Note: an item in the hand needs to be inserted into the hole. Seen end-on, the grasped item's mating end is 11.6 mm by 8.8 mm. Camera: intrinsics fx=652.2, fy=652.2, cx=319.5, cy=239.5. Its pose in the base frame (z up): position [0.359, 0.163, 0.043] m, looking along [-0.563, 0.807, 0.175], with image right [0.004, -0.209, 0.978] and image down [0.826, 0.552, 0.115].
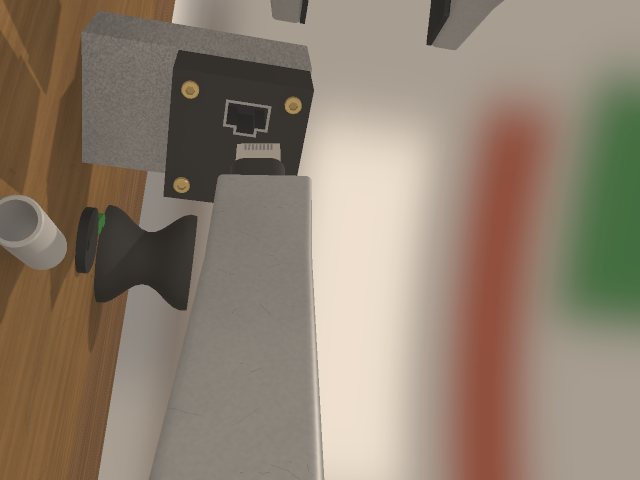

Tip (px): [259, 154]
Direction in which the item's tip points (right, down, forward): [-0.06, -0.58, 0.81]
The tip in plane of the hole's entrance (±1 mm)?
No
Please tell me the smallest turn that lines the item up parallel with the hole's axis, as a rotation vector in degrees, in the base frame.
[0, -1, -2]
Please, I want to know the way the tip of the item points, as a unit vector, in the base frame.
[-0.94, 0.35, 0.02]
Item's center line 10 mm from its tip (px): [258, 172]
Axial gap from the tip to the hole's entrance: 25.0 mm
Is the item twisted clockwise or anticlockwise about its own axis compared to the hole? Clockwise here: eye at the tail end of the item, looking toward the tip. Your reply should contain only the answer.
Anticlockwise
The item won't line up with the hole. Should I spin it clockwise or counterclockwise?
Spin it 10° clockwise.
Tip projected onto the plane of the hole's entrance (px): [258, 118]
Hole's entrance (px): [247, 116]
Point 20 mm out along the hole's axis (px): [246, 144]
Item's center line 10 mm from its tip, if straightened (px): [259, 170]
